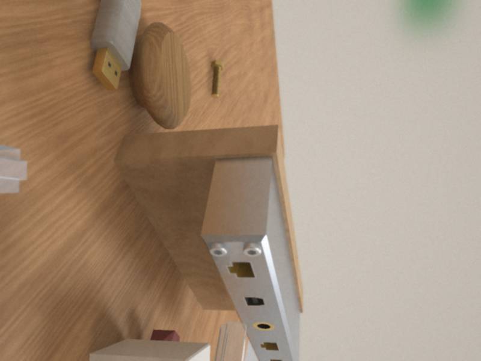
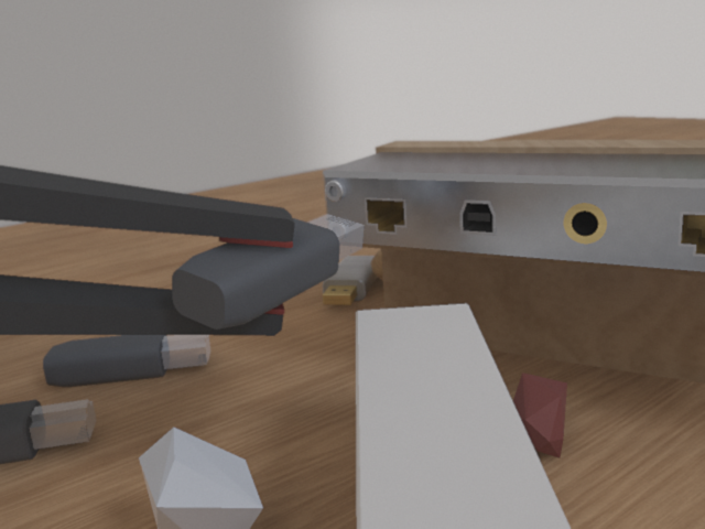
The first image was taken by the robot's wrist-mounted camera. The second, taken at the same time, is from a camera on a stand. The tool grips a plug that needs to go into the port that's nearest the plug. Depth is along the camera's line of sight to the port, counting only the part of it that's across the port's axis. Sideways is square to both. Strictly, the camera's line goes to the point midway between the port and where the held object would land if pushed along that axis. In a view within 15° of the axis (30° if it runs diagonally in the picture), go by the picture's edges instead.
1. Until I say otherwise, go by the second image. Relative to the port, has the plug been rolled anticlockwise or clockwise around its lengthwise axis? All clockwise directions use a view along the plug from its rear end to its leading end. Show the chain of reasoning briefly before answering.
Across its leading end, its midline runs from (344, 246) to (346, 215)
Matched to the port, that would run from (346, 247) to (343, 214)
So it's rolled about 10° clockwise
Final answer: clockwise
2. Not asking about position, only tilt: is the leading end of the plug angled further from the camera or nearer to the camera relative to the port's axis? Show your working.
If it were straight, the plug would be seen about 34° from end-on
It's seen about 38° from end-on
Its rear end leans 38 - 34 = 4° further from the camera, so its leading end points nearer to the camera
Final answer: nearer
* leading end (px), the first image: (236, 328)
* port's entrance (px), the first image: (243, 269)
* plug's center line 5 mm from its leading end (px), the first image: (234, 343)
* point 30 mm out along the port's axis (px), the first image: (234, 351)
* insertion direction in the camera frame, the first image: [0.11, -0.76, 0.64]
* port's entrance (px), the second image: (385, 212)
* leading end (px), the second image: (345, 231)
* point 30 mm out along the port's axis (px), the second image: (331, 238)
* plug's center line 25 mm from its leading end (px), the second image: (285, 258)
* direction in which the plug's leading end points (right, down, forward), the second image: [0.55, -0.30, 0.78]
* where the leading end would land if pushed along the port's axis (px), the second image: (384, 212)
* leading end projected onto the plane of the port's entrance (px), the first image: (243, 269)
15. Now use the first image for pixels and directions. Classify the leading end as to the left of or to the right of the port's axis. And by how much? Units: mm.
0.1 mm right
